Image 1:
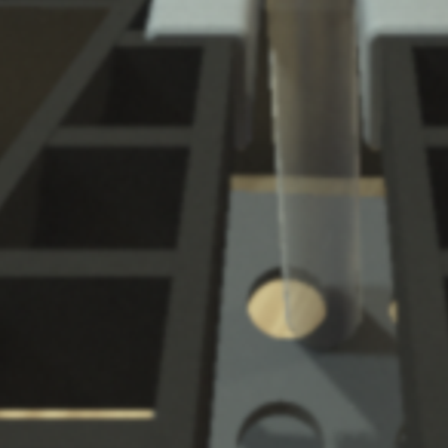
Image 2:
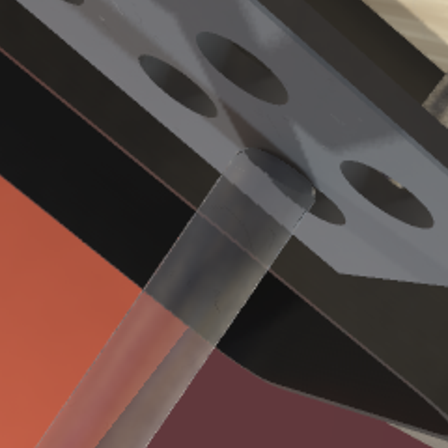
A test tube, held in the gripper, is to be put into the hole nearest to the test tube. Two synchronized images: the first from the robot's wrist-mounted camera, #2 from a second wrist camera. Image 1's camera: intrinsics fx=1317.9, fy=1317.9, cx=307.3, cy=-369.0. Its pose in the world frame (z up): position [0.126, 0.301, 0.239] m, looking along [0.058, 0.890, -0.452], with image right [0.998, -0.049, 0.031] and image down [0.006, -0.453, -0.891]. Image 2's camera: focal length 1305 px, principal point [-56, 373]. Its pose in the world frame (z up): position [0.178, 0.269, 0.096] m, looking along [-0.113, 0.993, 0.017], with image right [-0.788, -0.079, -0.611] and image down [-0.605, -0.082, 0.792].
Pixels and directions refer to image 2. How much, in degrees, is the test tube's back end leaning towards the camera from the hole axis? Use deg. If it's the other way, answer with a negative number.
-1
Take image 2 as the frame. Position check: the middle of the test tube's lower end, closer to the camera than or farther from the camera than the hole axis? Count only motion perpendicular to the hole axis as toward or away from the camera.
Closer
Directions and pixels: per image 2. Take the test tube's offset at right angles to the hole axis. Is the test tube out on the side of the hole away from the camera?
No
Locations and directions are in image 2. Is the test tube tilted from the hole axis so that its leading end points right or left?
Left
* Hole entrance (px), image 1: [287, 301]
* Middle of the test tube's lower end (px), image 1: [323, 316]
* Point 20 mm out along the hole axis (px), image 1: [290, 212]
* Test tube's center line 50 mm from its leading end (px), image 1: [314, 75]
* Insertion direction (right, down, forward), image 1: [-0.03, 0.89, 0.45]
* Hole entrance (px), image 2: [305, 195]
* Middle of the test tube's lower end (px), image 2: [279, 171]
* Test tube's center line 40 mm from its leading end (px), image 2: [102, 429]
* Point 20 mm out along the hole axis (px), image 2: [211, 317]
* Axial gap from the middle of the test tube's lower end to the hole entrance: 0.5 mm
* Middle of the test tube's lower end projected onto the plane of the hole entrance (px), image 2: [281, 168]
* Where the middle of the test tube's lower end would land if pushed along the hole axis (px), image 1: [323, 318]
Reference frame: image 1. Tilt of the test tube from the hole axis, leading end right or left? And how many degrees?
Right, 4°
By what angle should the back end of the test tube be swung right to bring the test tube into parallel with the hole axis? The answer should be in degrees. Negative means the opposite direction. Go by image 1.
4
